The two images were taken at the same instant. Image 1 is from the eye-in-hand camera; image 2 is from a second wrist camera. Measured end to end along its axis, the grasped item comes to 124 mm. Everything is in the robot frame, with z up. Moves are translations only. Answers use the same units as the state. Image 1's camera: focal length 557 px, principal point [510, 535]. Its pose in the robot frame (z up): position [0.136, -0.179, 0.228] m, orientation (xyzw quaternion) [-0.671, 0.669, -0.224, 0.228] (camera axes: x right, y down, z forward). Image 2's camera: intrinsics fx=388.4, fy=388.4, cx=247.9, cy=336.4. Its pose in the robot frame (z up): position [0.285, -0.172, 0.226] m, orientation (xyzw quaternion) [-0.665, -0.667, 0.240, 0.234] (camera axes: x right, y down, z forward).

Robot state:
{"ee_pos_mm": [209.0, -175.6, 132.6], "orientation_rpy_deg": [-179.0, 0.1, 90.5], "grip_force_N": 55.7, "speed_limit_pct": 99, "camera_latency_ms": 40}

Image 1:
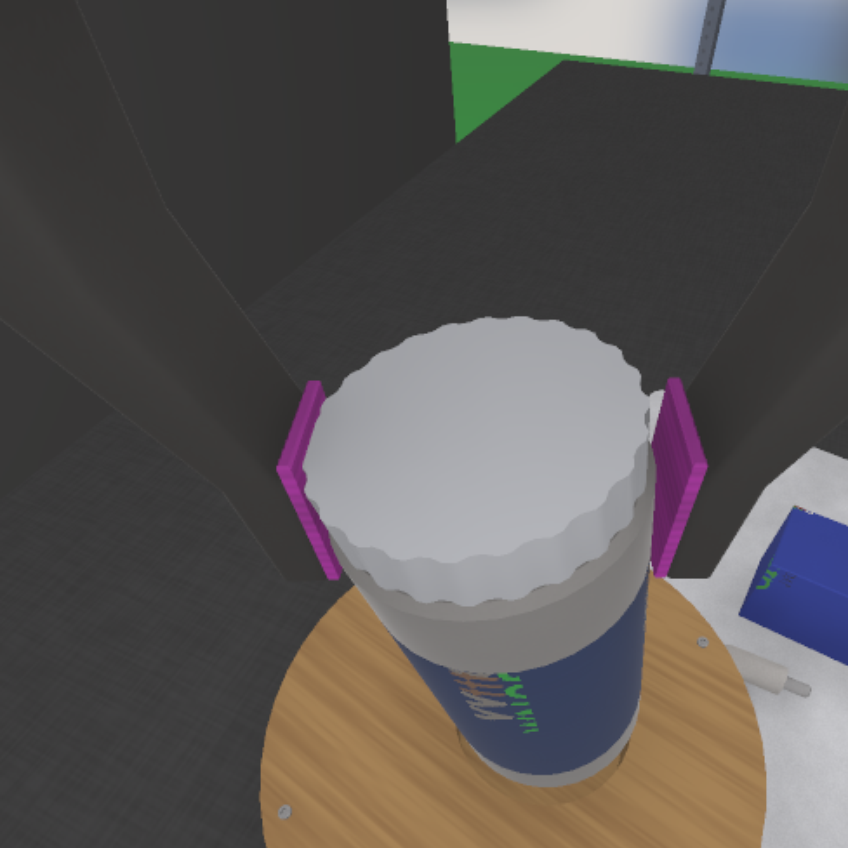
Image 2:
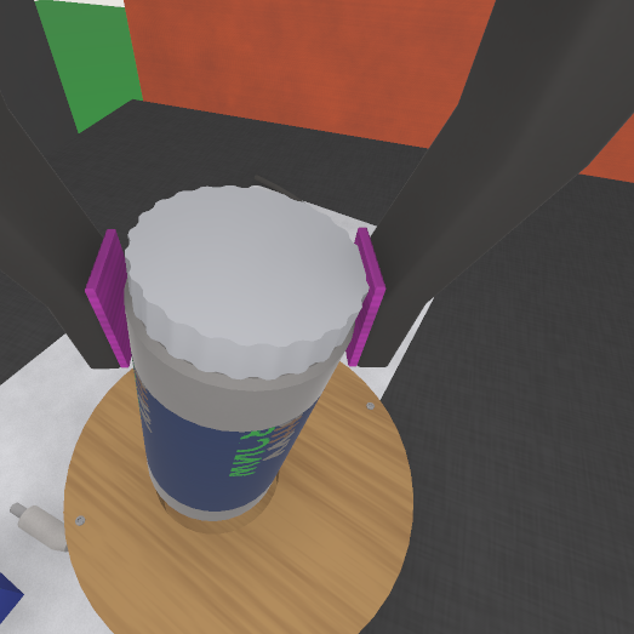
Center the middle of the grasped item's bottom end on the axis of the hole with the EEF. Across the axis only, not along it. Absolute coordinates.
[208.8, -174.9, 132.6]

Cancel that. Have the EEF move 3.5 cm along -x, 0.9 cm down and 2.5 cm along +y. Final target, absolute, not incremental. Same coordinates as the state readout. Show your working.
Now at [209.0, -175.6, 132.6]
Move by [-35.0, 25.0, -9.0]
x: 209.0 - 35.0 = 174.0
y: -175.6 + 25.0 = -150.6
z: 132.6 - 9.0 = 123.6
So: [174.0, -150.6, 123.6]
